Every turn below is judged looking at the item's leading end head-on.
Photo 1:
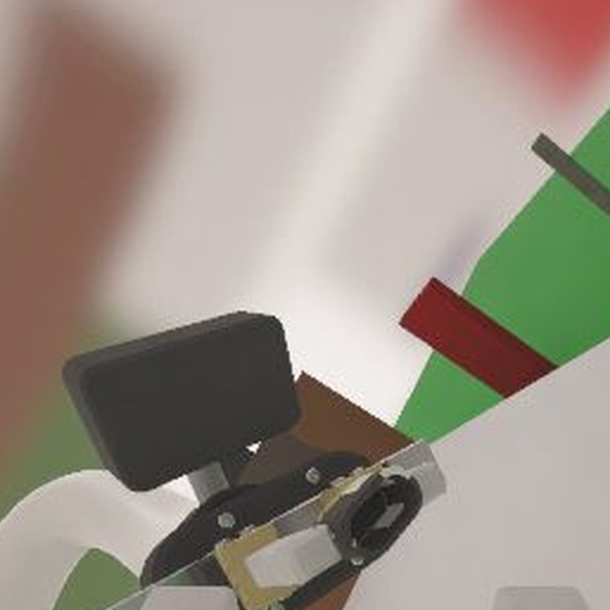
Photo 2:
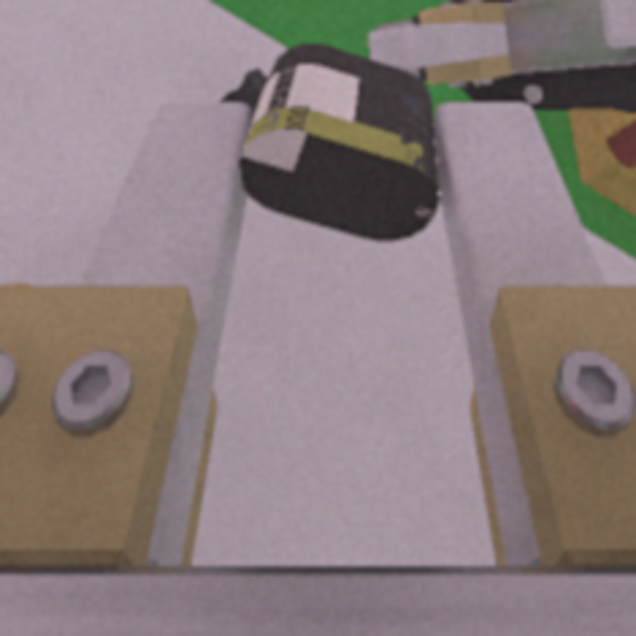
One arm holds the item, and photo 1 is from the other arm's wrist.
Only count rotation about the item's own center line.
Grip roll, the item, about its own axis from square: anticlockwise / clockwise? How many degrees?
anticlockwise, 17.6 deg
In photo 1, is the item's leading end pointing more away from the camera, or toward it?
toward
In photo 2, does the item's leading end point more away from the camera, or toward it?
away
